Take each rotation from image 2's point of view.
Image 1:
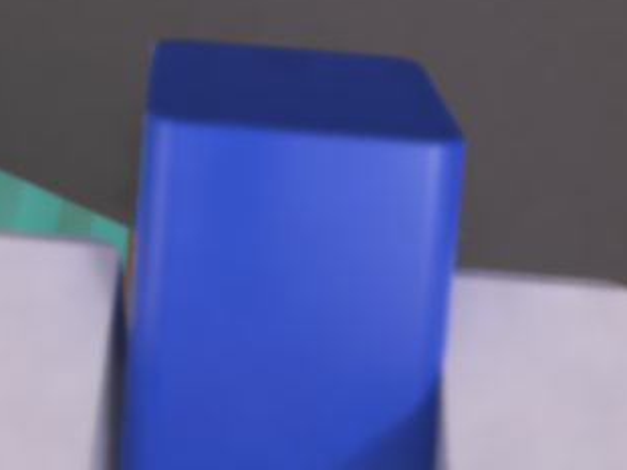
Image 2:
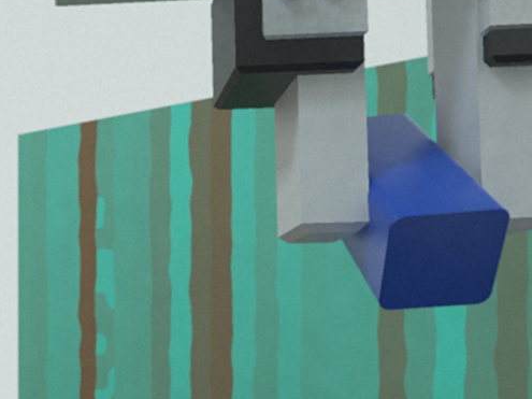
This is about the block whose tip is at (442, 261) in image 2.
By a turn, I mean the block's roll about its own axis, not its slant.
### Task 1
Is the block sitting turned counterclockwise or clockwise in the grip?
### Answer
Counterclockwise

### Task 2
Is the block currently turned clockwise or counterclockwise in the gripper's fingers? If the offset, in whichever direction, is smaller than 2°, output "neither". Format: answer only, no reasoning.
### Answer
Counterclockwise
